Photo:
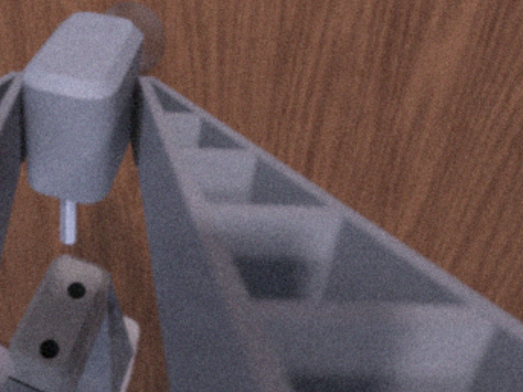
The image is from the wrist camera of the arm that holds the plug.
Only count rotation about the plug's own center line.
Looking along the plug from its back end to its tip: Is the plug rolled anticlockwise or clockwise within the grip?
clockwise
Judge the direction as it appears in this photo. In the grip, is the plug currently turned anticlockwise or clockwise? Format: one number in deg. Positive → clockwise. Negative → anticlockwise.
17.4
